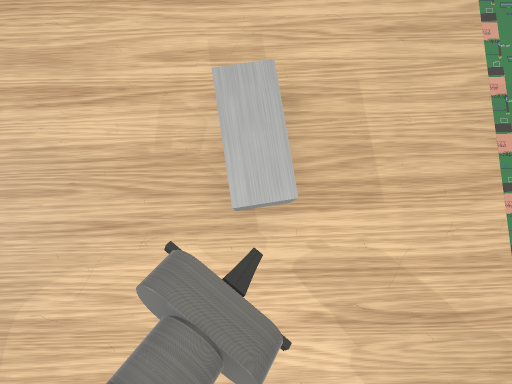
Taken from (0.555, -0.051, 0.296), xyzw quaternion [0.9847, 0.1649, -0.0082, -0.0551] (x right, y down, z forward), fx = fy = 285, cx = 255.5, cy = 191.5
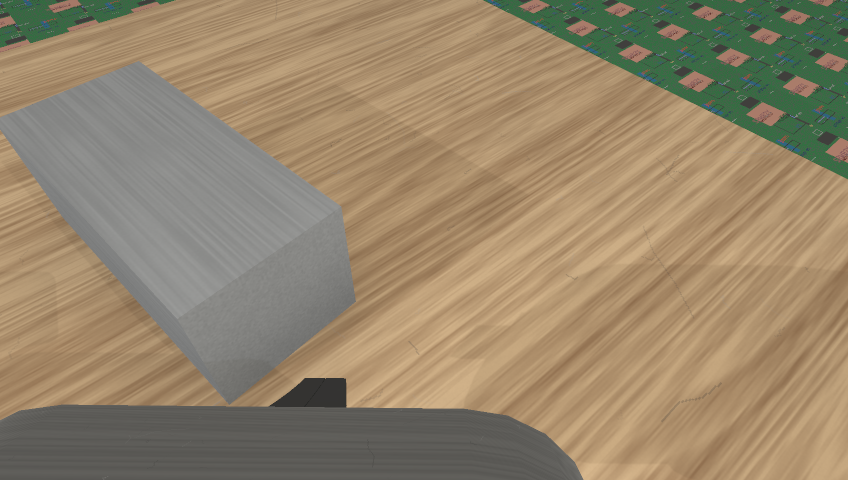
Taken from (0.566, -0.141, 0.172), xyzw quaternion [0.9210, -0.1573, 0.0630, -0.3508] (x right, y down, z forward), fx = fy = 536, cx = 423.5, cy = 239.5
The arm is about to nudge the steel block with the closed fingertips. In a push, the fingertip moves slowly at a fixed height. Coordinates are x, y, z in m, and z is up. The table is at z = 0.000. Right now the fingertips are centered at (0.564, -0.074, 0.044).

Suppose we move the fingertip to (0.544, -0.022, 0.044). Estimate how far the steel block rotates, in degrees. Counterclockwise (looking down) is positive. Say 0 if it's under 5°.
0

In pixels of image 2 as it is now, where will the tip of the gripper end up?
(225, 262)
